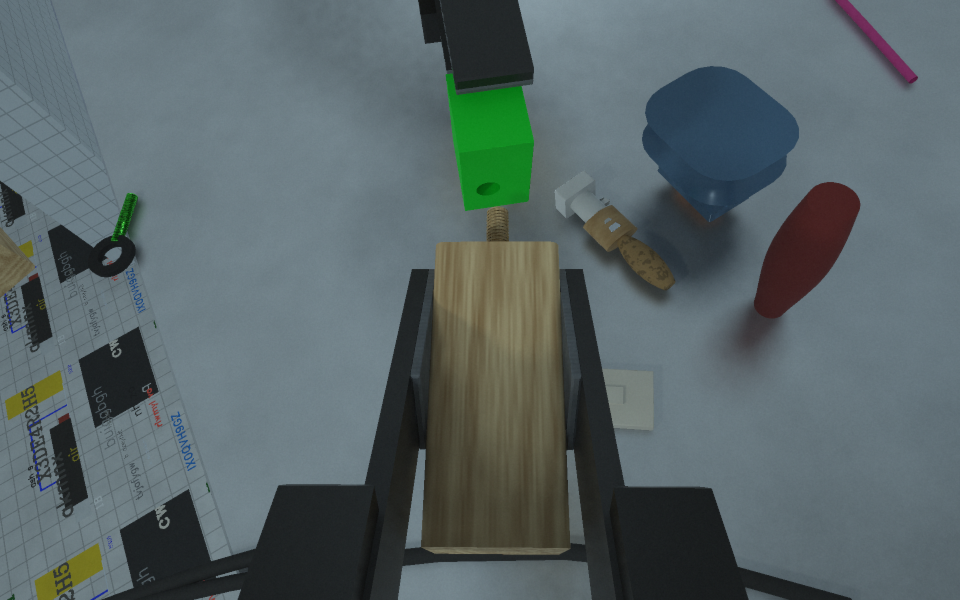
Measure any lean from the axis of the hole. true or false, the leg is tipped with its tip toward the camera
false
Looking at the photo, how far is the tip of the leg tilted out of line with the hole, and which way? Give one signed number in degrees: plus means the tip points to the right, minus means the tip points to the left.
9.4°
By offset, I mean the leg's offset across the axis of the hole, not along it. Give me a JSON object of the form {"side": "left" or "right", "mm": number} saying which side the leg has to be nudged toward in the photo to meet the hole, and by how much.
{"side": "left", "mm": 1.4}
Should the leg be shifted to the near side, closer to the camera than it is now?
No
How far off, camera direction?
12.4 mm too close to the camera.
